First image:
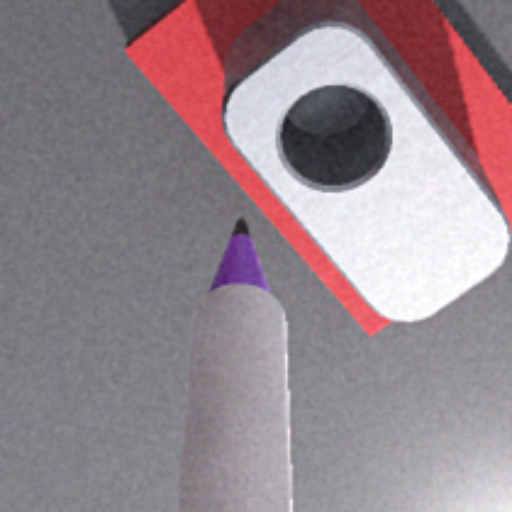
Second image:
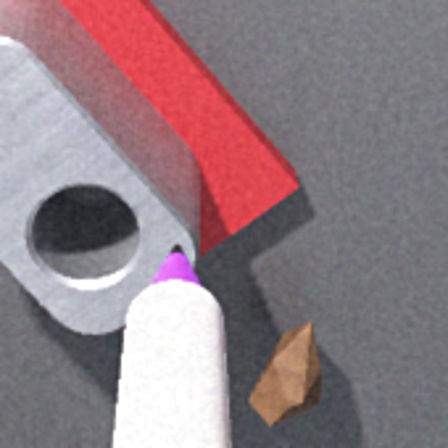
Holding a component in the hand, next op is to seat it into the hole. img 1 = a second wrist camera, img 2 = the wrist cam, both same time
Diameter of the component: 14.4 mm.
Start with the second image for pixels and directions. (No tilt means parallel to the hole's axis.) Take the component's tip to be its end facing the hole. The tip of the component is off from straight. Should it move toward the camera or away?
toward
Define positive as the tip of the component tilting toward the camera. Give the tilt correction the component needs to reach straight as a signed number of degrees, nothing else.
7
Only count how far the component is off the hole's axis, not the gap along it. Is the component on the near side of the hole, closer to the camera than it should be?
Yes
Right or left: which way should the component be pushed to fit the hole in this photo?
It should be pushed to the left.
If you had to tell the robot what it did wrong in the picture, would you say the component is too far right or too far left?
I'd say it's too far right.
